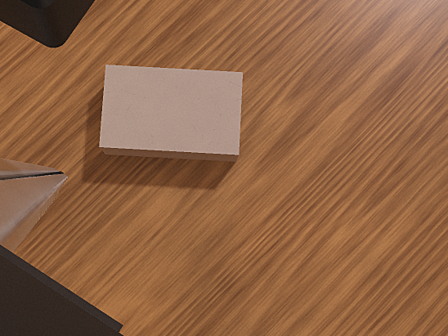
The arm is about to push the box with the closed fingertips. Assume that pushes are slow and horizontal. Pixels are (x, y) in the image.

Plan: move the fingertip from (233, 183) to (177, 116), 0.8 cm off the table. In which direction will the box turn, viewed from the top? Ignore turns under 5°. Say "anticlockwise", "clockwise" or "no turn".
anticlockwise
